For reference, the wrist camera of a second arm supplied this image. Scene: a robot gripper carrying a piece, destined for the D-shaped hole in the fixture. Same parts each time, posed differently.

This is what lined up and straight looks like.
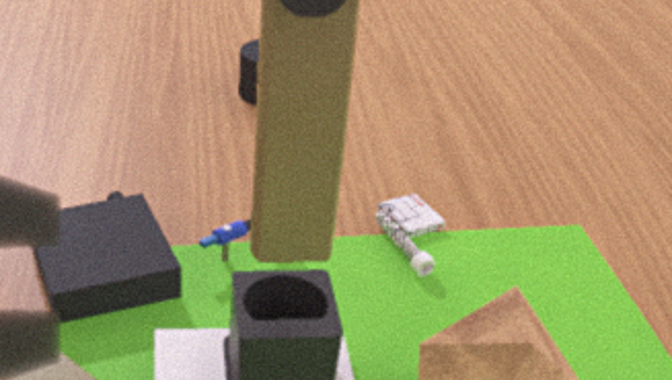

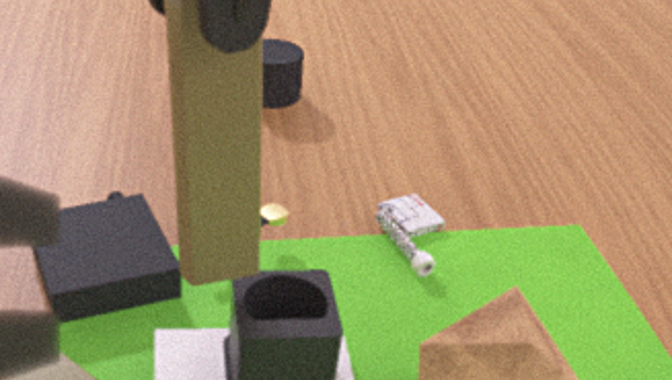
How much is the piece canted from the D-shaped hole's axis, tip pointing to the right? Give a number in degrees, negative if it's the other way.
2
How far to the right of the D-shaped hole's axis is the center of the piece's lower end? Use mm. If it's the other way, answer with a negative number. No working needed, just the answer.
-21.6
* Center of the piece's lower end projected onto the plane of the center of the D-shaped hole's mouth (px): [219, 292]

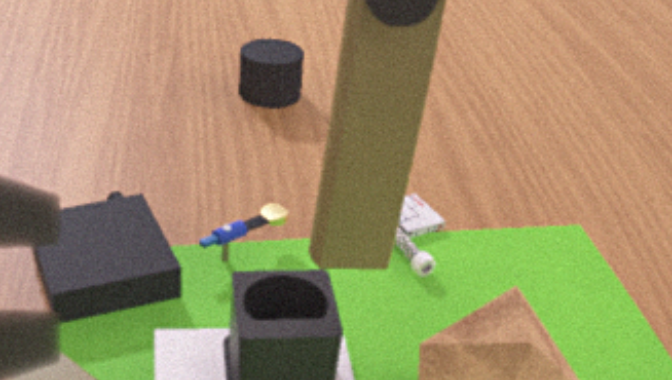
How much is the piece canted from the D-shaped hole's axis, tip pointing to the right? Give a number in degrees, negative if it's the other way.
-3
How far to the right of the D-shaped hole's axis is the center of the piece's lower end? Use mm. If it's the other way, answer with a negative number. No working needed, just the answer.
17.9
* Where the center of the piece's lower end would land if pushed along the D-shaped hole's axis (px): [341, 307]

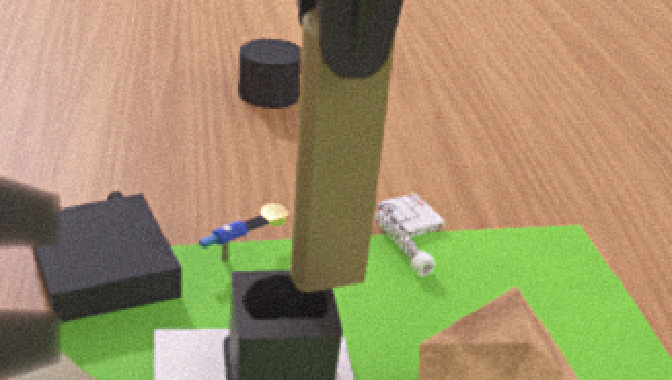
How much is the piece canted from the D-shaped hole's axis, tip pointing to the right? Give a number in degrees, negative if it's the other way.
1
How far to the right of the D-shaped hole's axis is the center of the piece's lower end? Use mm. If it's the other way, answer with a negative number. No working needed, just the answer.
12.6
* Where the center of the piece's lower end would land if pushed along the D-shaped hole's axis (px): [327, 277]

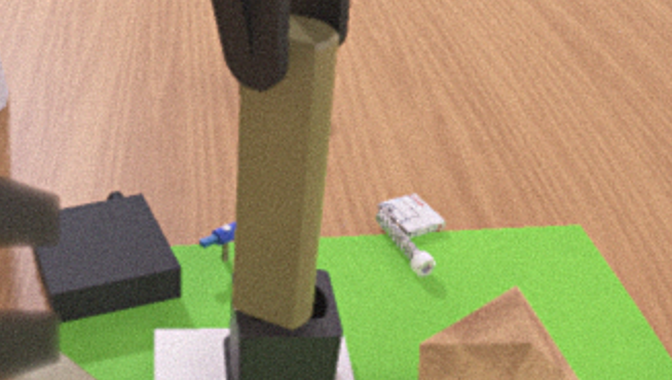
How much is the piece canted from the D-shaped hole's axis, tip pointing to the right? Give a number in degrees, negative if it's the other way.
0
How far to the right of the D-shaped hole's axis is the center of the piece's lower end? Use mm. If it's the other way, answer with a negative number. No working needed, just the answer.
-4.2
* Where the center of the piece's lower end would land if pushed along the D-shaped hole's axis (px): [271, 310]

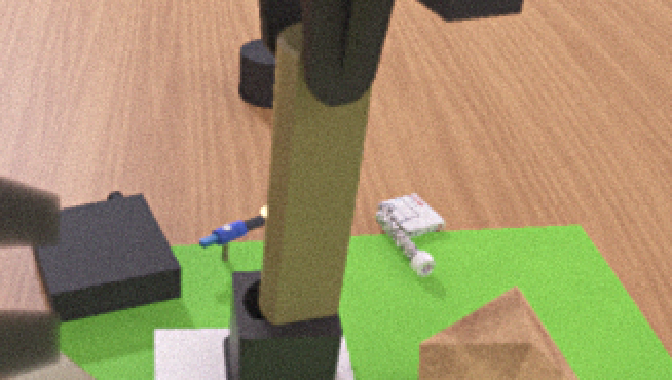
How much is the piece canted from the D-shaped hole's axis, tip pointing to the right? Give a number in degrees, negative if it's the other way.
-1
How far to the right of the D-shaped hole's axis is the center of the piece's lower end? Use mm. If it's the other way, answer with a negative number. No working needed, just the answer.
4.3
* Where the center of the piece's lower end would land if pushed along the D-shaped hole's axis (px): [298, 310]

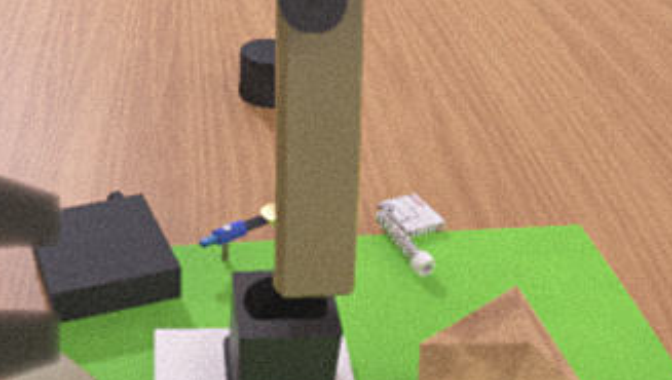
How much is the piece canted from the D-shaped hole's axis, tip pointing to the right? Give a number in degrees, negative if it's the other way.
4
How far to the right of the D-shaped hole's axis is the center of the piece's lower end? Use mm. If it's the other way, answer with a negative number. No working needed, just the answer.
8.5
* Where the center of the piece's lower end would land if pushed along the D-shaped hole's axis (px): [311, 310]

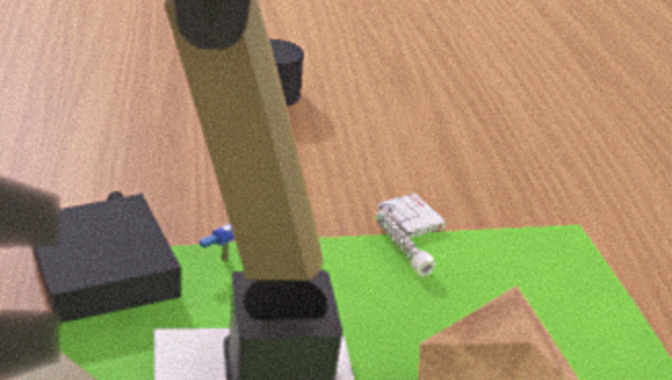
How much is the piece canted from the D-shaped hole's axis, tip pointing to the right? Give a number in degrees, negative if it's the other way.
17
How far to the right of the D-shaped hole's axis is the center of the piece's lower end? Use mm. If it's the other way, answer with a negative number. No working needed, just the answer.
-1.1
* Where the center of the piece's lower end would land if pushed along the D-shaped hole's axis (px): [282, 295]
